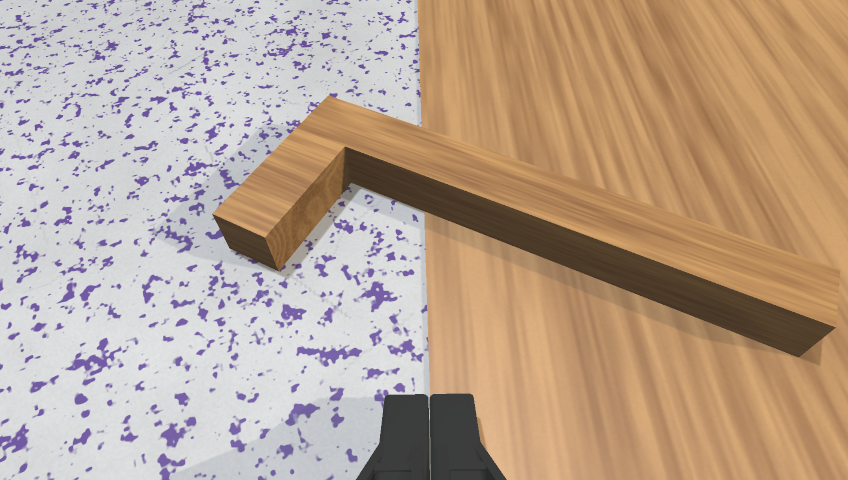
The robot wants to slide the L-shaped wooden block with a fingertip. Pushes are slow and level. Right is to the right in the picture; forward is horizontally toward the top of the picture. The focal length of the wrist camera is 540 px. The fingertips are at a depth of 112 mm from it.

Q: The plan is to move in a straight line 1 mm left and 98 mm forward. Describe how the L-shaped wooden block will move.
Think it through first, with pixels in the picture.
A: The push goes from [429, 407] to [424, 105].
In the picture, it goes mostly up.
The center of mass is at [481, 206].
The push's line passes left of the center of mass.
Pushing up, left of the center of mass, turns it clockwise.
Answer: It slides, and turns clockwise by about 20° (seen from above).
